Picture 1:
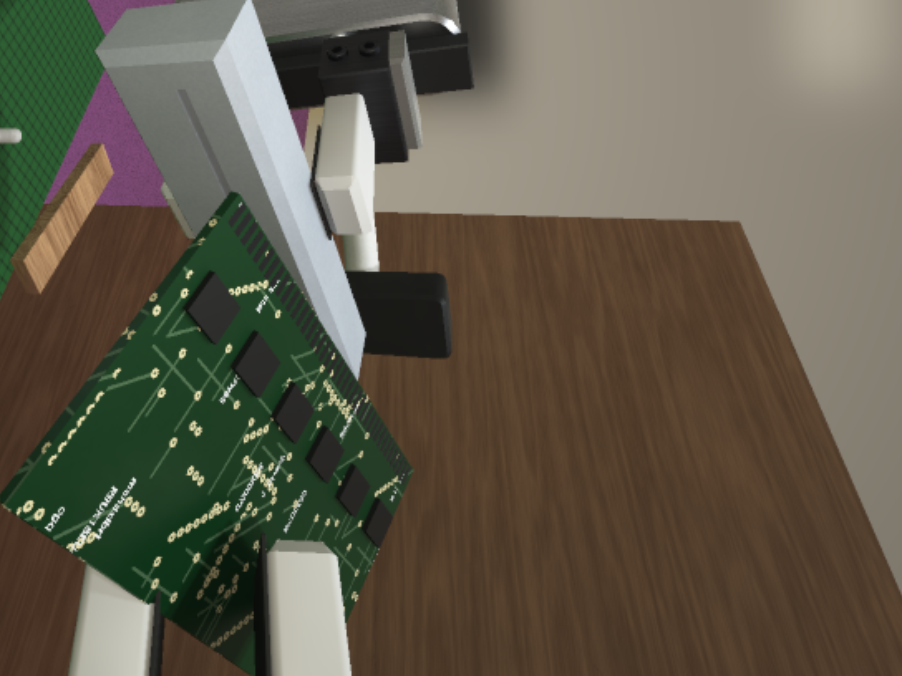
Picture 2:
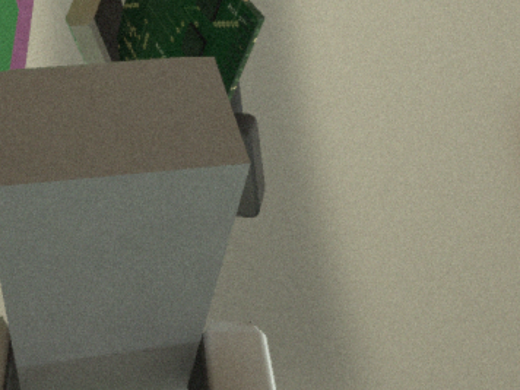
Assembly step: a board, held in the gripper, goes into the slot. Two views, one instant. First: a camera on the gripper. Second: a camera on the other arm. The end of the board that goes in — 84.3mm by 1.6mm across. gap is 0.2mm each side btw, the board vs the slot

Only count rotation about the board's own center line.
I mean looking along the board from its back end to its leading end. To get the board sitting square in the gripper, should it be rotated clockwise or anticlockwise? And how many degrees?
clockwise, 33 degrees
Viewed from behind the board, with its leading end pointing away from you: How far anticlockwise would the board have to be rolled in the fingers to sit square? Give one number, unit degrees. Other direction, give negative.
-33
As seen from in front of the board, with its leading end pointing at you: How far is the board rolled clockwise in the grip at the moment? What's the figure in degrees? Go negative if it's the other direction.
33
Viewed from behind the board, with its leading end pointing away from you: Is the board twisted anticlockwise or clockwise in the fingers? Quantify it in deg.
anticlockwise, 33 degrees
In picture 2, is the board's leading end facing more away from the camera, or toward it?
toward
